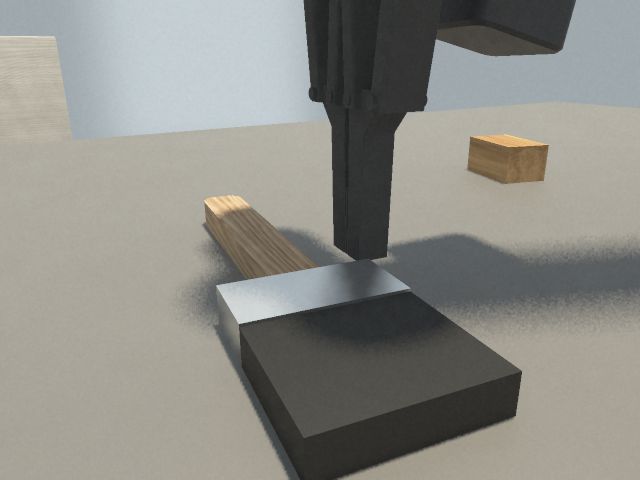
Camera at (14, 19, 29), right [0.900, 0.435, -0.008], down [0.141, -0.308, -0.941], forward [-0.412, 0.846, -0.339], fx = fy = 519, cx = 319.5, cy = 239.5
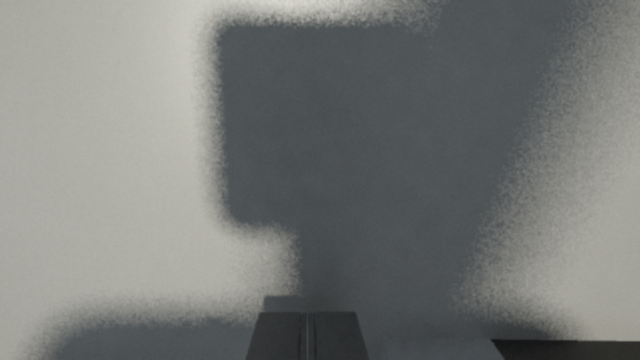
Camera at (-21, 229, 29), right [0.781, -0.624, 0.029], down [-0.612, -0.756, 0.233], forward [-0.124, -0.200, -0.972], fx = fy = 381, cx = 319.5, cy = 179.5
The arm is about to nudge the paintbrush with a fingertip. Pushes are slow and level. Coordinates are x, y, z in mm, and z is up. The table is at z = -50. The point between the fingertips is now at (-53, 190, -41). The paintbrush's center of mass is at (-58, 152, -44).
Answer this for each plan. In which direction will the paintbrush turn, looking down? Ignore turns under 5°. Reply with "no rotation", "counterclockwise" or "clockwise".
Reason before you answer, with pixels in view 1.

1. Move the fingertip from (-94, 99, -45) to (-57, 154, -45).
Center of mass: (299, 293)
Path: (86, 351) to (304, 295)
The line of the push goes through the center of mass.
That leaves almost no lever to turn it.
Answer: no rotation
